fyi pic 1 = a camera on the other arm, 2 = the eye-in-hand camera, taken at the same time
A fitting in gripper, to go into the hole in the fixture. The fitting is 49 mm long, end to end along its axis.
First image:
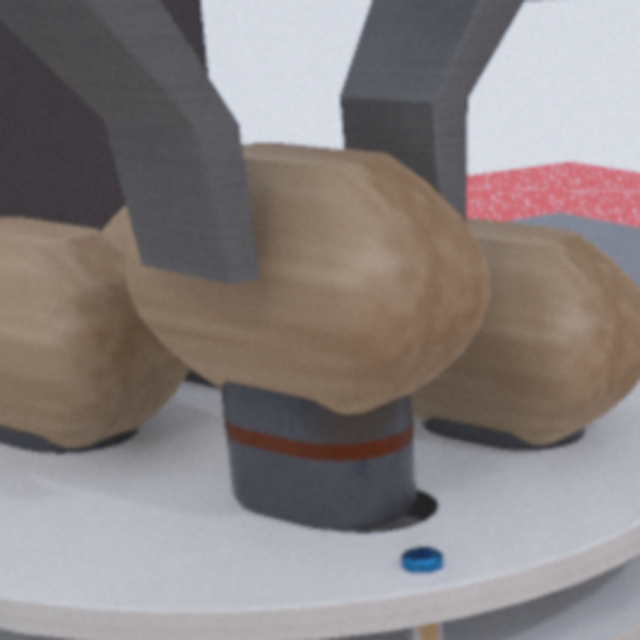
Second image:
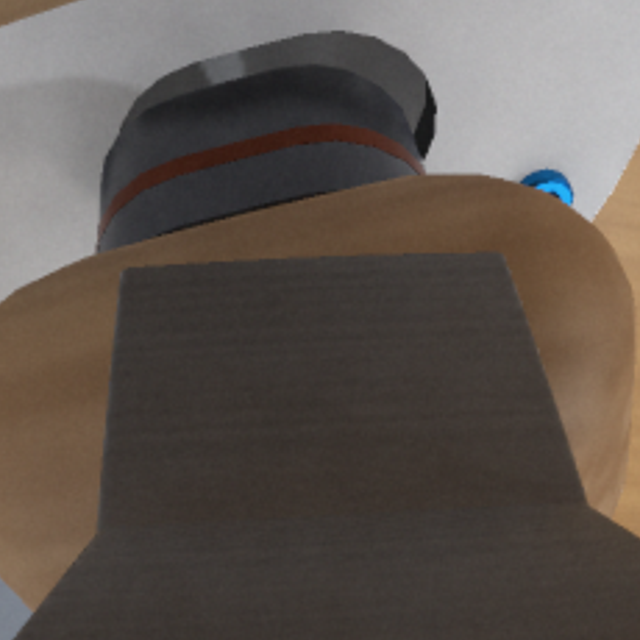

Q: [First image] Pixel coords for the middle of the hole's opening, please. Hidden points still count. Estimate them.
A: [345, 501]

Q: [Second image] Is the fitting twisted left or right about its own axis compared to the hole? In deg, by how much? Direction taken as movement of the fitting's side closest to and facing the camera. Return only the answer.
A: 0°

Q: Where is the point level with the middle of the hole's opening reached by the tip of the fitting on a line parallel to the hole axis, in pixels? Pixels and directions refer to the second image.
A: [256, 162]

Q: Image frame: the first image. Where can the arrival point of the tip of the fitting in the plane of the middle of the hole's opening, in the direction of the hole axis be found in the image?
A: [324, 502]

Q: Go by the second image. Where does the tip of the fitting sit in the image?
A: [256, 162]

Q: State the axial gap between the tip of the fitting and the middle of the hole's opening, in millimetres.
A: 0.2 mm

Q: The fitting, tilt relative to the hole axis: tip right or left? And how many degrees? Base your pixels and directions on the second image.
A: 0°

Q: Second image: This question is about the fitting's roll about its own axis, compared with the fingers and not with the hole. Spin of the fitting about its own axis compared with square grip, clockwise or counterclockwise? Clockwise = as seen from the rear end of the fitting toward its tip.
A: Counterclockwise

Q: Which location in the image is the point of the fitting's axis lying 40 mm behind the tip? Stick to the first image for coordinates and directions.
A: [302, 224]

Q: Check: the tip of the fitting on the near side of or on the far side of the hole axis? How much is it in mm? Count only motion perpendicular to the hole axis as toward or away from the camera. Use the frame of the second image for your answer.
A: Far side, 2.2 mm

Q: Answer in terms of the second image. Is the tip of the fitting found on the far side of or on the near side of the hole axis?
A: Far side

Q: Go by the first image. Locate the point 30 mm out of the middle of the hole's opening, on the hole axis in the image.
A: [330, 299]

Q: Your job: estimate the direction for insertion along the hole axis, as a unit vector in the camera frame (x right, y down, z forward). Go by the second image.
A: [-0.09, -0.83, 0.55]

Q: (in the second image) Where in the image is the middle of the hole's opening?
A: [277, 139]

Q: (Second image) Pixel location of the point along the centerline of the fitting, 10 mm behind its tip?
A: [265, 229]

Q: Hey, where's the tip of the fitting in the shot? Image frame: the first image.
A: [324, 501]

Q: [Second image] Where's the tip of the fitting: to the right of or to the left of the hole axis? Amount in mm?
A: Left, 2.2 mm

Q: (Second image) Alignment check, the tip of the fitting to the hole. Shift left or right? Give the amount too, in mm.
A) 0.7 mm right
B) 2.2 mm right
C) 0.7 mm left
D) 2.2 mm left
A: B
